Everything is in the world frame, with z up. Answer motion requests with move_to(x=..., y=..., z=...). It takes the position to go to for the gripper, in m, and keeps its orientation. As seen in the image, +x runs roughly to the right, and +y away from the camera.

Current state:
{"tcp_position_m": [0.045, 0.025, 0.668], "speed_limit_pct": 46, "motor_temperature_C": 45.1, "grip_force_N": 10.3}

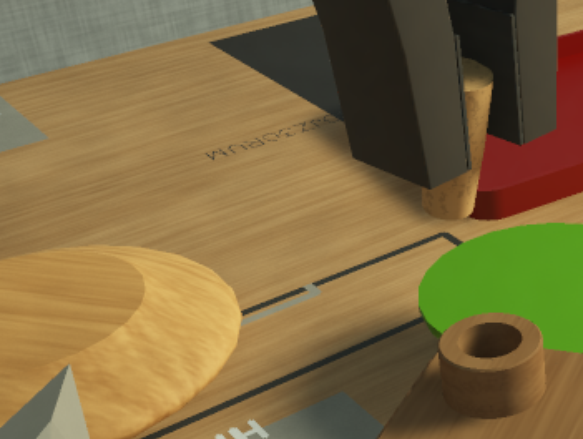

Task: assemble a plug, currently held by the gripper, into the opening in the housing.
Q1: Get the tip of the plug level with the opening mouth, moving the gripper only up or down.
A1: move_to(x=0.045, y=0.025, z=0.643)
